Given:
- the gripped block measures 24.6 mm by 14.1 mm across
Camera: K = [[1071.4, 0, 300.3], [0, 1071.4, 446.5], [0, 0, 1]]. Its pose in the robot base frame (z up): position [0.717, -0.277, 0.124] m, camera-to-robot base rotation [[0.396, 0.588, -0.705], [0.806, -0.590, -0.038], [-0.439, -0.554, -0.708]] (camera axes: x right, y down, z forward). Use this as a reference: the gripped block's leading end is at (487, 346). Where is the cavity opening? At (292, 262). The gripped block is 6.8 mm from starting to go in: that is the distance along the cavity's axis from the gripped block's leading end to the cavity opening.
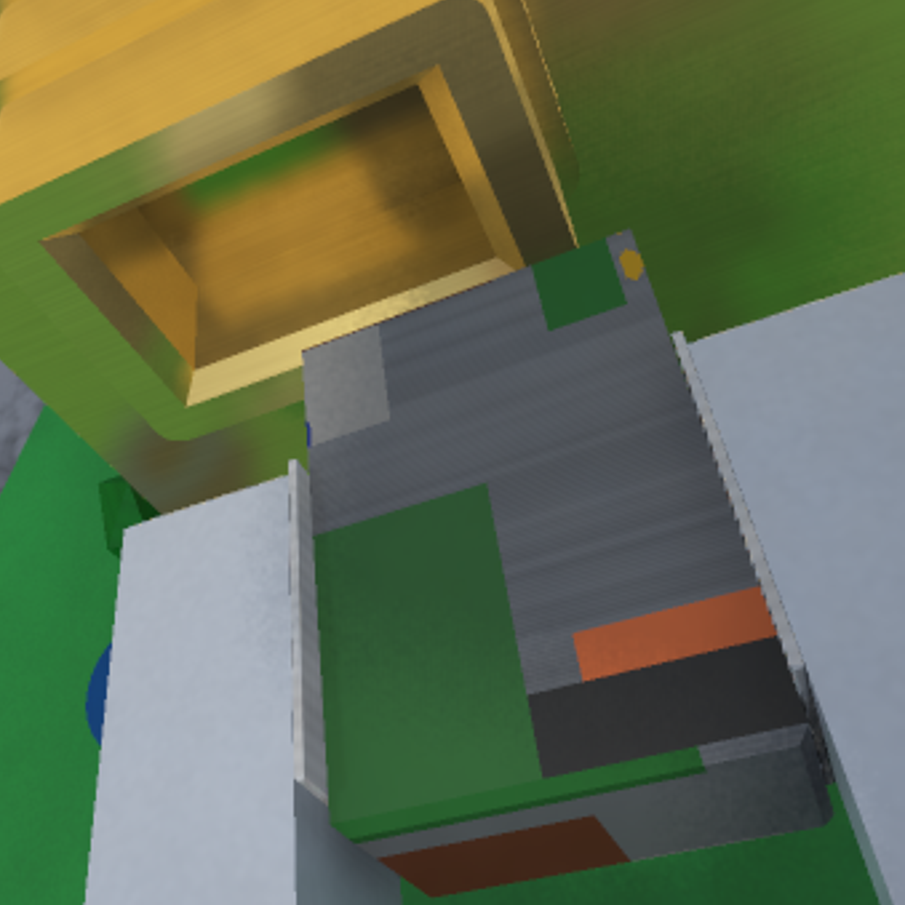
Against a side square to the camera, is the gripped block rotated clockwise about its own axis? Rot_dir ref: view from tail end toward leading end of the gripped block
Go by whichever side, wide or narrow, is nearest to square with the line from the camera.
No
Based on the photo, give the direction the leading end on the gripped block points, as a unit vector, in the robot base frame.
[-0.92, 0.40, 0.01]
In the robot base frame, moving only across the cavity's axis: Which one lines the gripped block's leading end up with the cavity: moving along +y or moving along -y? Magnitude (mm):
10.8 mm -y
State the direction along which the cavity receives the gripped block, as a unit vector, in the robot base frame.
[-0.91, 0.41, 0.00]
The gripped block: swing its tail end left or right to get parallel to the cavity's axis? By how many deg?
0°
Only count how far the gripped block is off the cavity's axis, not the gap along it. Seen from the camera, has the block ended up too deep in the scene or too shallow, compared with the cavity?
Too deep
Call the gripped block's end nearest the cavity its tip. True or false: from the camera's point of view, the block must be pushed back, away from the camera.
False
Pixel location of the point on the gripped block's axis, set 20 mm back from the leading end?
(534, 569)
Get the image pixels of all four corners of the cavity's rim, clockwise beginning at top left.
(75, 249), (420, 100), (500, 274), (193, 387)
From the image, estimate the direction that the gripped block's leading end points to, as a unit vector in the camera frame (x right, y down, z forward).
[-0.04, -0.78, 0.63]
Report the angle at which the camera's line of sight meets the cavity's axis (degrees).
41
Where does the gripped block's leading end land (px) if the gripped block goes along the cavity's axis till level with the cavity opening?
(475, 285)
